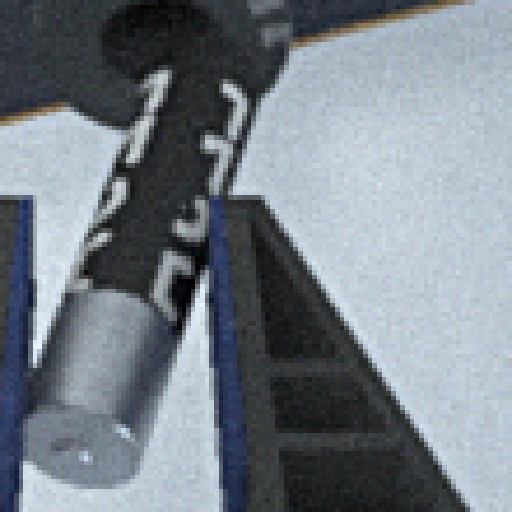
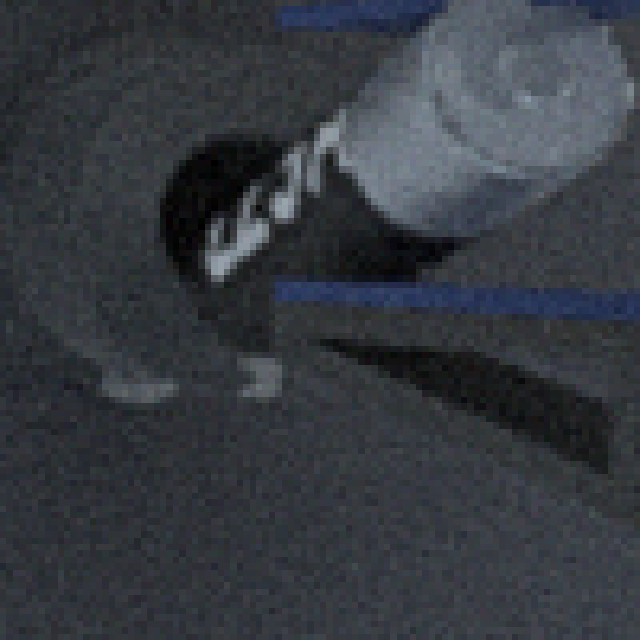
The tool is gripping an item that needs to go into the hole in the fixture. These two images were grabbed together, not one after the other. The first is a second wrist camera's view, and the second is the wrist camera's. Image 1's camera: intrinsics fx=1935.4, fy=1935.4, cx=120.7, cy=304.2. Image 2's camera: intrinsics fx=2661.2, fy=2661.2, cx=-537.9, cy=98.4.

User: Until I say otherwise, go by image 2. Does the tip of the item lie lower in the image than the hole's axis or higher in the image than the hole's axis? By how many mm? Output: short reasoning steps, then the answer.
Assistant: Tip at (266, 283), hole at (242, 219)
Gap along the axis ≈ 4.2 mm
Pushed straight in, it lands at (247, 281)
Its miss has a component of 62.1 px toward the bottom of the picture
Scale that way ≈ 14.75 px/mm
Offset = 62.1 / 14.75 = 4.2 mm
Final answer: lower, 4.2 mm
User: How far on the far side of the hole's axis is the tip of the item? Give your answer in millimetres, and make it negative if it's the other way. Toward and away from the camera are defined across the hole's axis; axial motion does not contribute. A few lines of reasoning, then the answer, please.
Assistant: Image 2: tip at (266, 283), hole at (242, 219)
Image 1: tip at (208, 75), hole at (161, 46)
Let g be the gap along the axis, d the offset away from image 2's camera, and s the offset downward in image 2
s ≈ 4.2 mm
In image 2 it looks 1.5 mm out along the axis: 0.28 g + 0.96 d - 0.04 s = 1.5
In image 1 it looks 2.6 mm out along the axis: 0.67 g - 0.74 d + 0.04 s = 2.6
Solving: g = 4.2 mm, d = 0.5 mm
Final answer: +0.5
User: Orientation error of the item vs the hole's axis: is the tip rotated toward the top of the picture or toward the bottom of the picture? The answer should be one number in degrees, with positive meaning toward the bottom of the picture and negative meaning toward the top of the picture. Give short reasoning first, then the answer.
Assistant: Tip at (266, 283)
30 mm back along its center line: (429, 155)
If it were straight, that would be at (431, 298)
The difference has a component of 143.0 px toward the top of the picture
At about 18.11 px/mm, that's 143.0 / 18.11 = 7.9 mm
Its rear end leans asin(7.9 / 30) = 15° that way, so its tip points toward the bottom of the picture
Final answer: +15
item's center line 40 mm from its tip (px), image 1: (88, 410)
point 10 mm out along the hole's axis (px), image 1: (163, 122)
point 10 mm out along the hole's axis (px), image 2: (288, 220)
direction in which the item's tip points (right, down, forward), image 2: [-0.01, 0.30, 0.95]
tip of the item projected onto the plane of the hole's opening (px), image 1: (207, 44)
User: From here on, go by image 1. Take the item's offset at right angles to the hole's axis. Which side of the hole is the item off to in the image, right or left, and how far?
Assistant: Right, 4.2 mm
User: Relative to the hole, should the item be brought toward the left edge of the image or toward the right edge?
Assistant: It should be brought toward the left edge.
